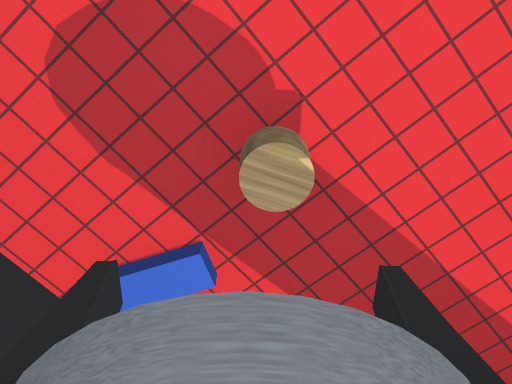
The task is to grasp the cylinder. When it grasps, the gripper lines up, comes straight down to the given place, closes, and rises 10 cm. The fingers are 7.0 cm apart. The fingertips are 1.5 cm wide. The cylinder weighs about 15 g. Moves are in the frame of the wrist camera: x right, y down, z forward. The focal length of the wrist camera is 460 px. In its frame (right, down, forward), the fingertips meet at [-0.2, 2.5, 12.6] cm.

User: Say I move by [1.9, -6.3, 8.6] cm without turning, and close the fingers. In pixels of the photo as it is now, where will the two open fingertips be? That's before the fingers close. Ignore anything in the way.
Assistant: [215, 108] and [367, 111]

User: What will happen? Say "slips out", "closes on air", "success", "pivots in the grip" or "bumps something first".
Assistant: closes on air
